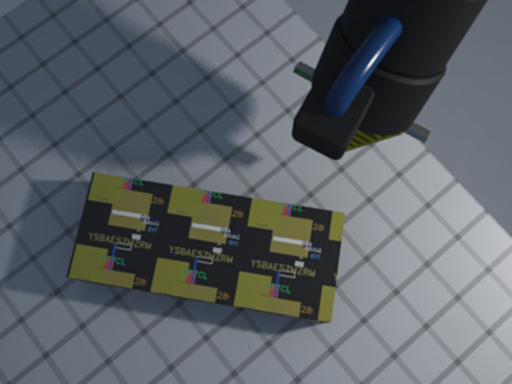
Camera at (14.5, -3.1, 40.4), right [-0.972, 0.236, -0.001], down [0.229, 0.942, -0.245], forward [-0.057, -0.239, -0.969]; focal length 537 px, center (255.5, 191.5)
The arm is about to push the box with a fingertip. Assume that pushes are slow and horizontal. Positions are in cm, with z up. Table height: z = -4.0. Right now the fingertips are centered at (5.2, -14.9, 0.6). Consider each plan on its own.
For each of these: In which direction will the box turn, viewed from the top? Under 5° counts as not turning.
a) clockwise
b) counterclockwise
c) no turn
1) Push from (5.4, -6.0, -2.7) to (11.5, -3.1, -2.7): a
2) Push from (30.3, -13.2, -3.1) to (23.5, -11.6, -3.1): c
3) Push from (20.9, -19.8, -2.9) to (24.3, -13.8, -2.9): b
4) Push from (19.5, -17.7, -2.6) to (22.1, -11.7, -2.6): b
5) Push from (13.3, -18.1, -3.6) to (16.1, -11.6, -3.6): c
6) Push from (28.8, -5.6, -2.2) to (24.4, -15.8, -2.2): a
